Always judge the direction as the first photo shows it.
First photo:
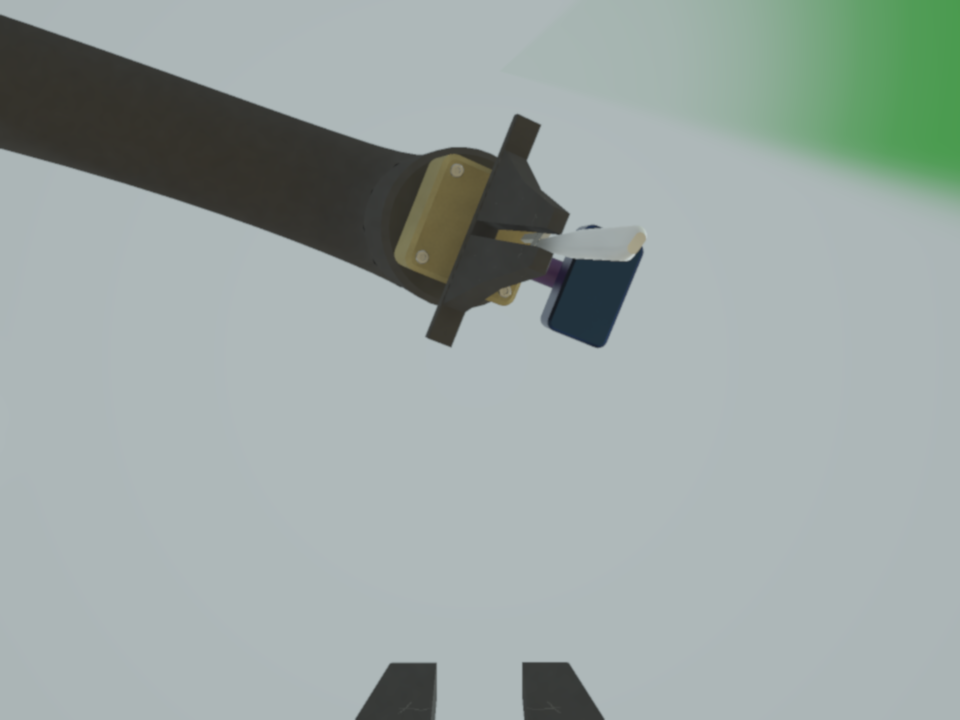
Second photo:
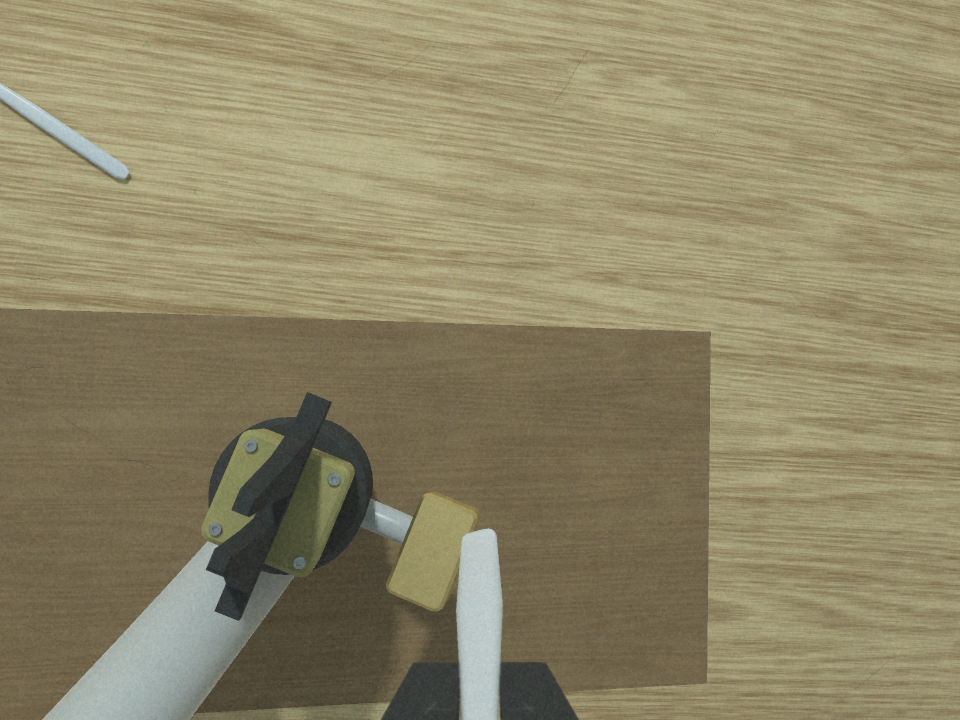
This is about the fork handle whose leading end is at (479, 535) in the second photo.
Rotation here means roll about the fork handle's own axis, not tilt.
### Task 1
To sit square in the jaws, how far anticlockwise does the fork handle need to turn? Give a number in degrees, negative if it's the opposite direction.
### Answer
15
